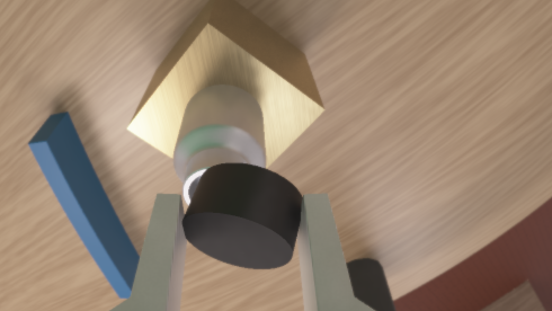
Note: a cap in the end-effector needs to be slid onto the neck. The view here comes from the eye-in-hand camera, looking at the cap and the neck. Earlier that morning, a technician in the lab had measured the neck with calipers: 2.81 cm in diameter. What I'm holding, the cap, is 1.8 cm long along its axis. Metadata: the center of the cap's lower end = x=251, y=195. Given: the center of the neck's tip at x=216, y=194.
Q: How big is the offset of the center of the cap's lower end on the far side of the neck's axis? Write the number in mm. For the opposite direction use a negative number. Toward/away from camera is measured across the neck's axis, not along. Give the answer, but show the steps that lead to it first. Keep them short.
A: Leading end at x=251, y=195, neck at x=216, y=194
Gap along the axis ≈ 30.1 mm
Pushed straight on, it lands at x=250, y=142
Its miss has a component of 53.1 px toward the camera
Scale that way ≈ 2.03 px/mm
Offset = 53.1 / 2.03 = 26.2 mm
Final answer: -26.2
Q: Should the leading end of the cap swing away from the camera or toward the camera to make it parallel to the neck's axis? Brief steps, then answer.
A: Leading end at x=251, y=195
10 mm back along its center line: x=242, y=222
If it were straight, that would be at x=251, y=217
The difference has a component of 6.8 px away from the camera
At about 2.39 px/mm, that's 6.8 / 2.39 = 2.8 mm
Its rear end leans asin(2.8 / 10) = 16° that way, so its leading end points toward the camera
Final answer: Away
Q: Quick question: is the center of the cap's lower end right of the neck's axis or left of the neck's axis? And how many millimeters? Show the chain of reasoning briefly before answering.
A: Leading end at x=251, y=195, neck at x=216, y=194
Gap along the axis ≈ 30.1 mm
Pushed straight on, it lands at x=250, y=142
Its miss has a component of 31.4 px right
Scale that way ≈ 2.58 px/mm
Offset = 31.4 / 2.58 = 12.2 mm
Final answer: Right, 12.2 mm
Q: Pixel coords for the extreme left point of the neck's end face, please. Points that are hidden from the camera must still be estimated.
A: x=183, y=192
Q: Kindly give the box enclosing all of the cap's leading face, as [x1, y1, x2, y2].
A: [200, 161, 303, 223]
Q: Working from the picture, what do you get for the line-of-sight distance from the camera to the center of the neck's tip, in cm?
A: 17.0 cm
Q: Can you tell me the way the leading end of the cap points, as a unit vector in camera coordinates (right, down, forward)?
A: [0.26, -0.59, 0.76]
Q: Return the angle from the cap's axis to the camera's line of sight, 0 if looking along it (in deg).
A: 58°
